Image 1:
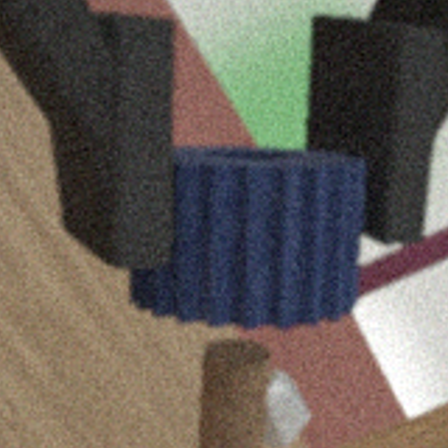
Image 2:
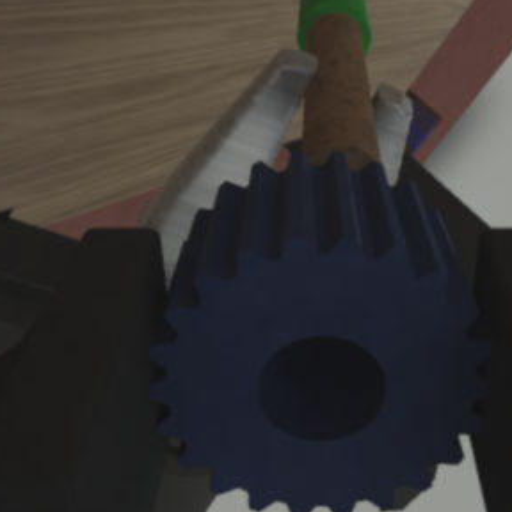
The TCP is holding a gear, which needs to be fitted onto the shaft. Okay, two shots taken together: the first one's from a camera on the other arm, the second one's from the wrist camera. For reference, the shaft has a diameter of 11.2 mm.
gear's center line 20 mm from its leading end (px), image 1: x=246, y=167
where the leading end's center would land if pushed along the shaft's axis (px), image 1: x=238, y=371

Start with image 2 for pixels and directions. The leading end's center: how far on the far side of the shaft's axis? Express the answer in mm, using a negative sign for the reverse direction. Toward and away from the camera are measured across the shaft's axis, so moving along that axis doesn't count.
7

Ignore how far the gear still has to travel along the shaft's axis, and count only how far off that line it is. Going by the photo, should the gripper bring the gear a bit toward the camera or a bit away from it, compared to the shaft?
A bit toward the camera, 7 mm.
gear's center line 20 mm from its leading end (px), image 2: x=321, y=378

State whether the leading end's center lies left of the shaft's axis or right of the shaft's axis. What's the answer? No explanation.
left

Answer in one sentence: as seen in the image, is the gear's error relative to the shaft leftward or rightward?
Its error is leftward.
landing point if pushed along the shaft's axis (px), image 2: x=317, y=227
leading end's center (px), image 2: x=317, y=278
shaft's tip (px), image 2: x=342, y=183
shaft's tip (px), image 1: x=237, y=351

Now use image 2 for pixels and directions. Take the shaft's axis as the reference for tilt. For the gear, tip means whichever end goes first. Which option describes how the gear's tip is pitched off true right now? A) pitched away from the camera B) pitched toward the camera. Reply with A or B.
A
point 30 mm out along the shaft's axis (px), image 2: x=349, y=329
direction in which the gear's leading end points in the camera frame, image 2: [-0.02, -0.39, 0.92]
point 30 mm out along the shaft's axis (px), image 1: x=247, y=171
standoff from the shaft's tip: 12 mm

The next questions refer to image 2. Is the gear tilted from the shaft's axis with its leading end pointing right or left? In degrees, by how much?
left, 1°
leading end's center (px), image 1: x=243, y=299

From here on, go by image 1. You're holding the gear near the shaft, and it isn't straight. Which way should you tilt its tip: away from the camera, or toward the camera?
away
